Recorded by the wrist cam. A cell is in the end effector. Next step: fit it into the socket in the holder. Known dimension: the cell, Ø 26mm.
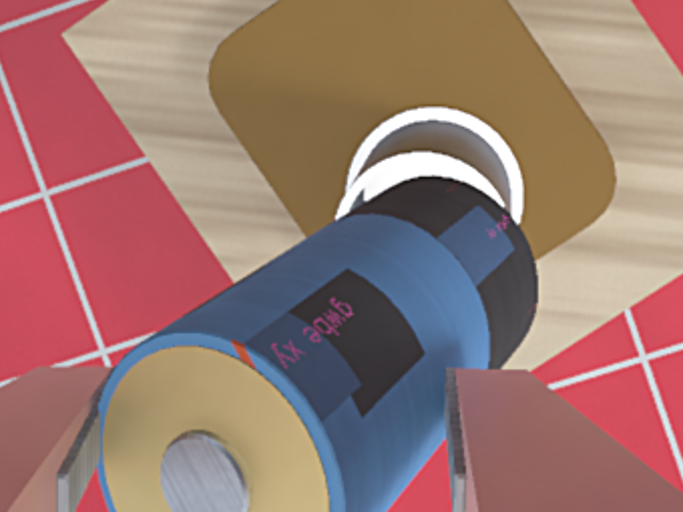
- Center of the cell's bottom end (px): [443, 272]
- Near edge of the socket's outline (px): [439, 164]
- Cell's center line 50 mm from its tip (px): [210, 479]
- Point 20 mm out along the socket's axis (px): [411, 285]
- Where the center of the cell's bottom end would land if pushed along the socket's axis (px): [459, 182]
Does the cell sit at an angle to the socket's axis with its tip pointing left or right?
Right
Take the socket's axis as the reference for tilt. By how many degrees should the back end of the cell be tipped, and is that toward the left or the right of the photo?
19°, toward the right.
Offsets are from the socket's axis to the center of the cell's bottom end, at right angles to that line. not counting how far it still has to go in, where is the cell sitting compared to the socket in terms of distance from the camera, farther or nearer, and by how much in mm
nearer, 11.4 mm
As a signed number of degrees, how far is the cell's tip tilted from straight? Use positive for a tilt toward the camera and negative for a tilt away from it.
+6°
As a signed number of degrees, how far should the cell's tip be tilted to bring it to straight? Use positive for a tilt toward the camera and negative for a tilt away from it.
-6°
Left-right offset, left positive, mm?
-4.0 mm
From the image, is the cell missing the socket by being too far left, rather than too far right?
No
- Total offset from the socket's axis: 1.21 cm
